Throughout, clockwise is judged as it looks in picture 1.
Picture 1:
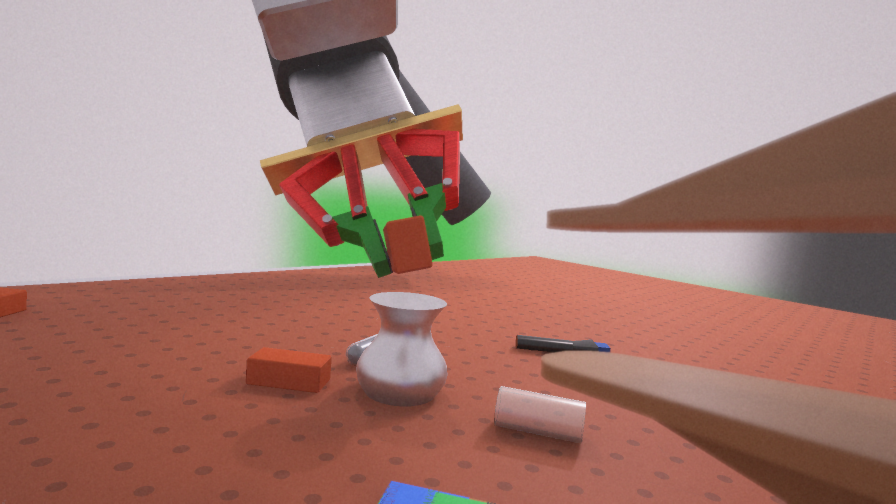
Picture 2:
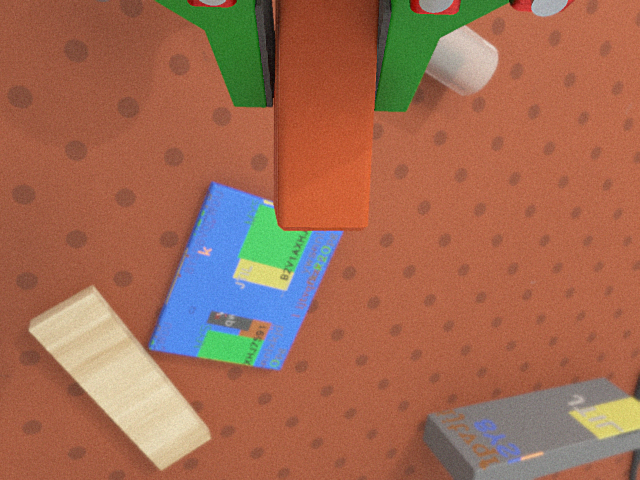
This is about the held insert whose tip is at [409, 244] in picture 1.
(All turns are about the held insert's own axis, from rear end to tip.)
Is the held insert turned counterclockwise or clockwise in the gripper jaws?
Clockwise

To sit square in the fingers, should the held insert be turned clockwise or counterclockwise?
Counterclockwise
